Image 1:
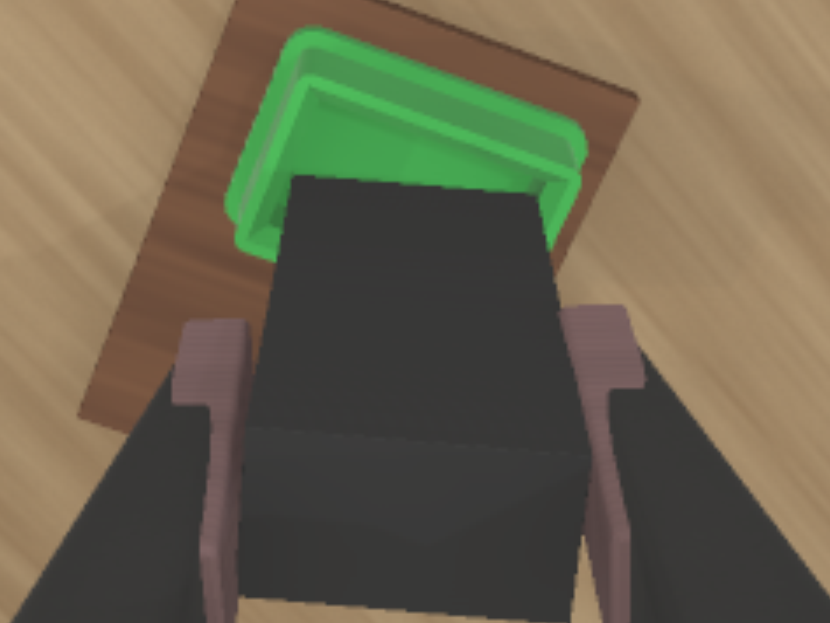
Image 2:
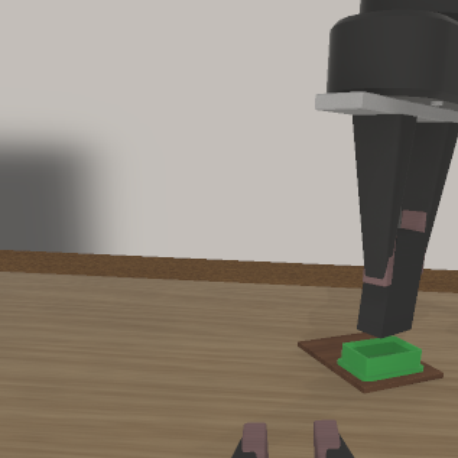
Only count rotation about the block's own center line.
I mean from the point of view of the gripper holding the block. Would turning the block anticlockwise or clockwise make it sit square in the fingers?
Anticlockwise
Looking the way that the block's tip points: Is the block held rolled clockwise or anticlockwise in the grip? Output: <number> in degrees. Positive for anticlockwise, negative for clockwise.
-7
